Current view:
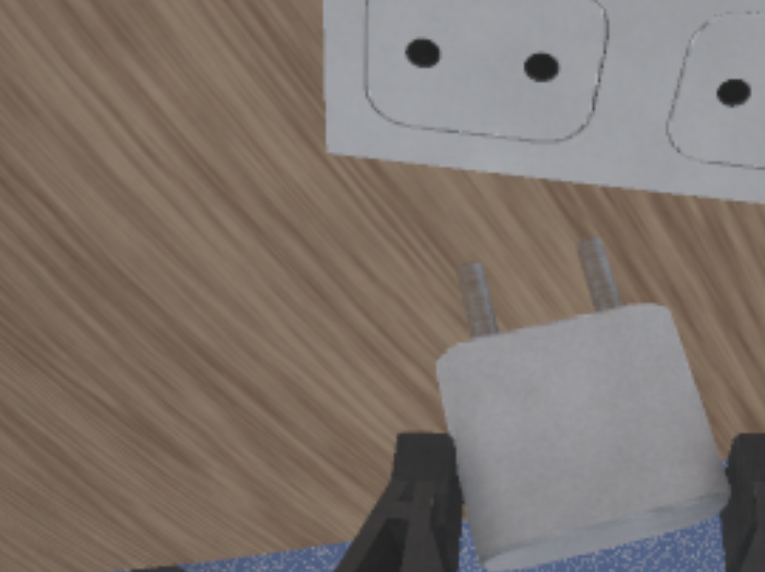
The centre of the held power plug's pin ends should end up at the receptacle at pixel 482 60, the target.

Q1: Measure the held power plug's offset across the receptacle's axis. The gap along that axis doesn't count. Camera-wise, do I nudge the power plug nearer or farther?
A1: nearer
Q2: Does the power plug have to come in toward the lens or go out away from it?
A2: in
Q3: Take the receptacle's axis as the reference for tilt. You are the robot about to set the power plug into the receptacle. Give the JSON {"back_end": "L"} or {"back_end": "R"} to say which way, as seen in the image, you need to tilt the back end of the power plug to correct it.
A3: {"back_end": "L"}
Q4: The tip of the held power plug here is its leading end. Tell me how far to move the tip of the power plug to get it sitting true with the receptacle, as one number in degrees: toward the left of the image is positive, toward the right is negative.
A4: -17°
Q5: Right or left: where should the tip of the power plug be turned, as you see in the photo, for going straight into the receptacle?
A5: right
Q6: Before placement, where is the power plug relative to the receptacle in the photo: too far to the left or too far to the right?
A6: It's too far to the right.
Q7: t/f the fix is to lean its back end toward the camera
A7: true
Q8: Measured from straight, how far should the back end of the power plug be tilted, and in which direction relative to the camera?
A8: 14°, toward the camera
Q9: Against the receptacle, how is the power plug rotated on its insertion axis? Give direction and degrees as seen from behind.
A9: Anticlockwise 8°
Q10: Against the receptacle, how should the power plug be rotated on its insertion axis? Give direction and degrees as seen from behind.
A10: Clockwise 8°
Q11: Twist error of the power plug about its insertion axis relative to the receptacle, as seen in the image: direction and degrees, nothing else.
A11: counterclockwise 8°
